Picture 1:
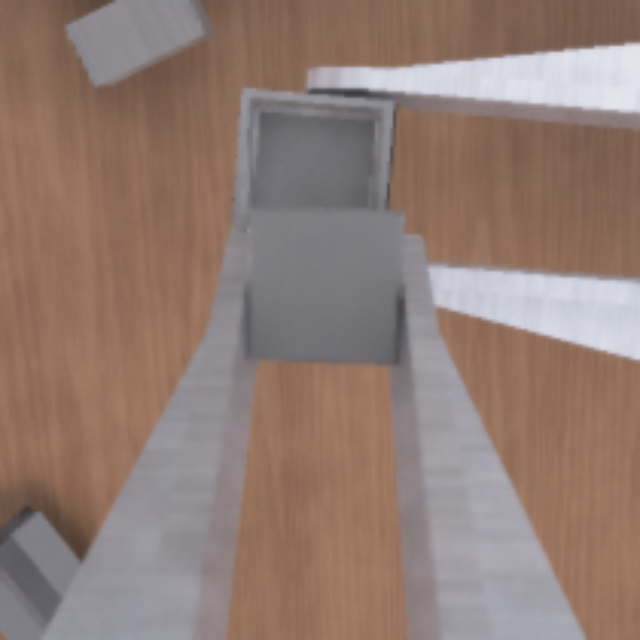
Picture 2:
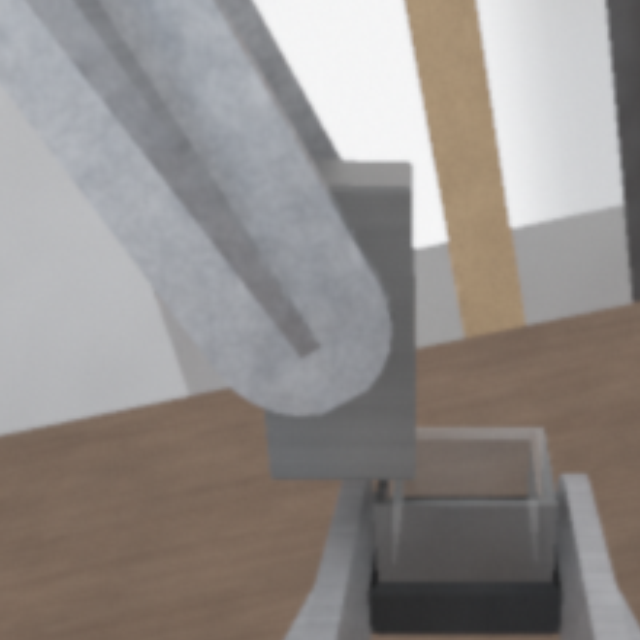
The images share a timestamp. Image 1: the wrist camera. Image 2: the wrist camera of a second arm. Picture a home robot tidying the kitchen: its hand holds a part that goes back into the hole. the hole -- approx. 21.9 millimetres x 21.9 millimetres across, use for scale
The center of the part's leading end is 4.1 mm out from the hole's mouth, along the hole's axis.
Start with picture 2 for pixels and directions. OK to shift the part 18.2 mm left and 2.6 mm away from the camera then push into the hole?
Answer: No. That move goes the wrong way. Twist the part 3° clockwise, as seen from its rear end. Shift the part 18.2 mm right and 2.6 mm away from the camera. Then slide it straight in.
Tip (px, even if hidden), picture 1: (326, 275)
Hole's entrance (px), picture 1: (312, 171)
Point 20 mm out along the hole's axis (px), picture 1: (310, 165)
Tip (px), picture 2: (348, 450)
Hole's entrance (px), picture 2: (465, 463)
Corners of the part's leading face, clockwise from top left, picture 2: (292, 424), (411, 425), (410, 480), (276, 480)
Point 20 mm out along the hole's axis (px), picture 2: (465, 342)
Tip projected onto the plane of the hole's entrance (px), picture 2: (349, 474)
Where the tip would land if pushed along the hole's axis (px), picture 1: (326, 274)

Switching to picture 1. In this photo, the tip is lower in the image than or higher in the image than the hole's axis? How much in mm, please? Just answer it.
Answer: Lower, 18.2 mm
